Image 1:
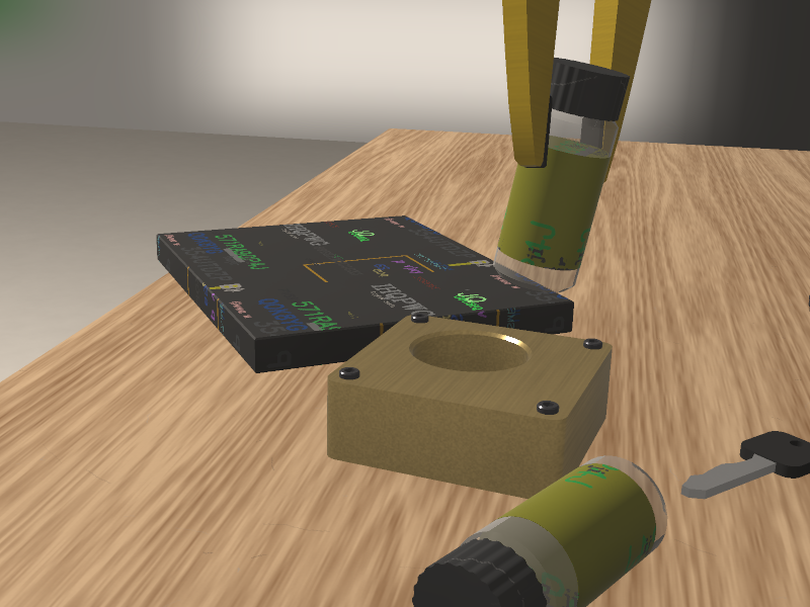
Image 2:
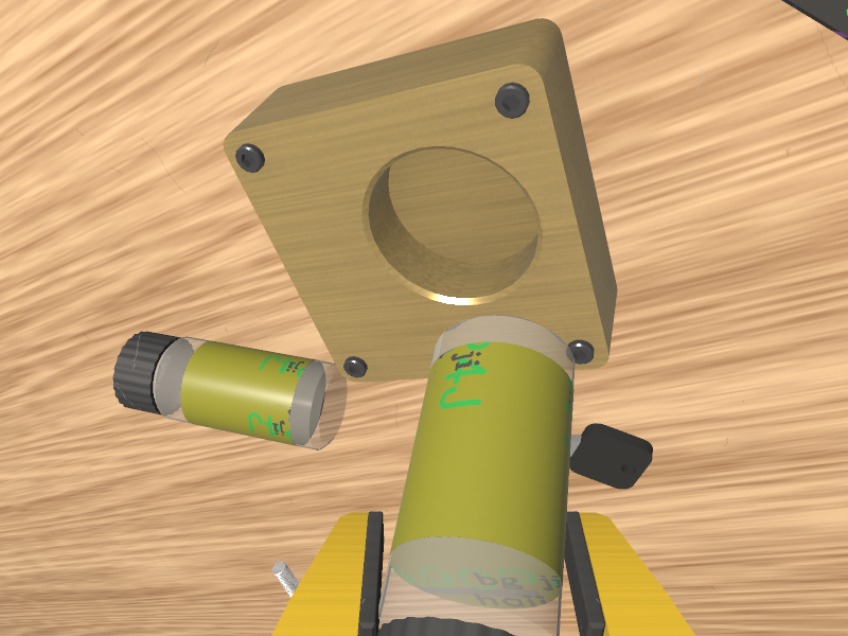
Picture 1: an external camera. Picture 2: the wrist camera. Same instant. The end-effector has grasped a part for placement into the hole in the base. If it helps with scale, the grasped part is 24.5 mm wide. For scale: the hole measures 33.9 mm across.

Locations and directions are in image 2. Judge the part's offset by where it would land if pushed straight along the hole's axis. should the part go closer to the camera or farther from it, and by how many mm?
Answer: closer to the camera, 6.0 mm
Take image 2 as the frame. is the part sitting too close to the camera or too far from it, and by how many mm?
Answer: too far from the camera, 6.0 mm
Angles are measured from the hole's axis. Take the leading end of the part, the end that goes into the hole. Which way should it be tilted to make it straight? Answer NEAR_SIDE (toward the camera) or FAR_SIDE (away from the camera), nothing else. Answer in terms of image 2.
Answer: FAR_SIDE
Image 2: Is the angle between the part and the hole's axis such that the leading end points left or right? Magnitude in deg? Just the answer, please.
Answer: left, 7.2°
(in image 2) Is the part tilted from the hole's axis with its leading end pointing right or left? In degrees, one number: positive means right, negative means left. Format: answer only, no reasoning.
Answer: -7.2
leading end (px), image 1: [532, 279]
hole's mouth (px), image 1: [470, 349]
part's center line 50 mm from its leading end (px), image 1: [576, 111]
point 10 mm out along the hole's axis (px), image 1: [471, 317]
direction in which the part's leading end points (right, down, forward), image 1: [-0.20, 0.92, 0.32]
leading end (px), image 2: [504, 353]
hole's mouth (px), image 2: [449, 231]
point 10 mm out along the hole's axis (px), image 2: [436, 261]
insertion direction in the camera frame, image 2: [0.27, -0.63, 0.73]
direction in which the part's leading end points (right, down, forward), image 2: [0.18, -0.75, 0.64]
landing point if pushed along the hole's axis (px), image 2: [524, 285]
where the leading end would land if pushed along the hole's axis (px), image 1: [528, 345]
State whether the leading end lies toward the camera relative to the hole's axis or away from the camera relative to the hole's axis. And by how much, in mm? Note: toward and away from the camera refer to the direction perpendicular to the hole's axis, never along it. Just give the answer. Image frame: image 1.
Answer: away, 7.0 mm
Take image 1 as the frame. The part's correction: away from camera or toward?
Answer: Toward the camera.
